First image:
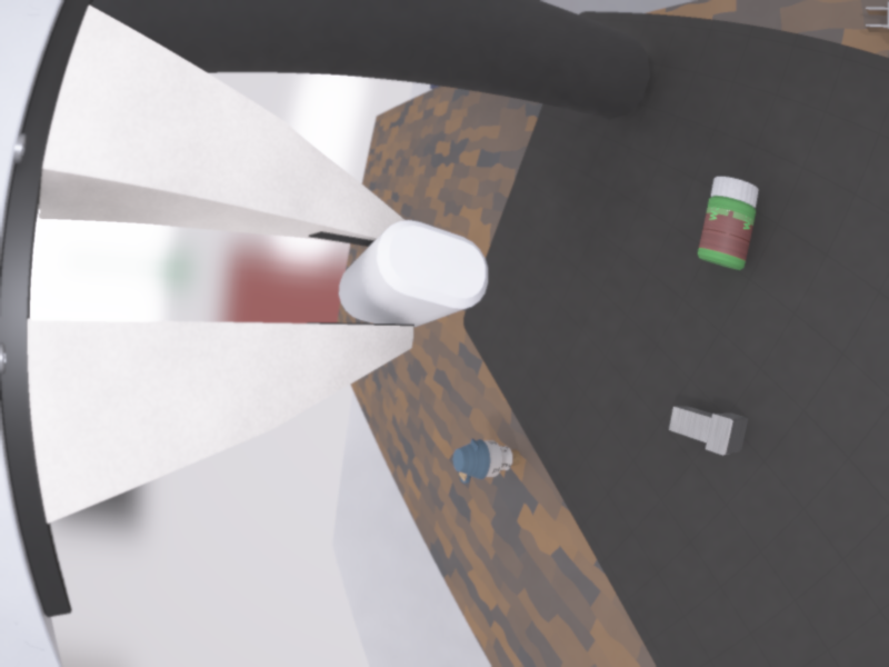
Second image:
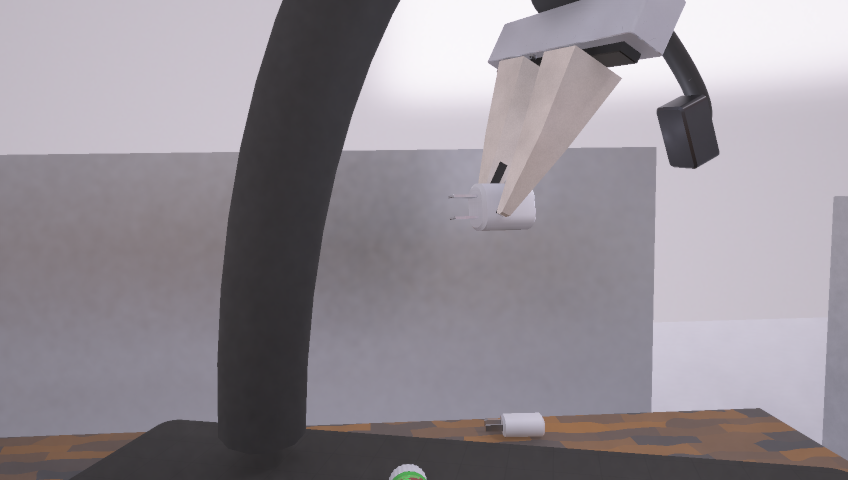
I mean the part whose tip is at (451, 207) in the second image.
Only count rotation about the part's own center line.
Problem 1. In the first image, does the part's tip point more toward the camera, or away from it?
away

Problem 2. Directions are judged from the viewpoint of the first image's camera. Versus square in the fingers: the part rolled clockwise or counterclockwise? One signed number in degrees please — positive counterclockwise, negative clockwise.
-13

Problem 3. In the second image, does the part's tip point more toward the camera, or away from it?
toward

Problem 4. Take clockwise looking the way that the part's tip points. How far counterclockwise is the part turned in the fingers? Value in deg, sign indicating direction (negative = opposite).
-13
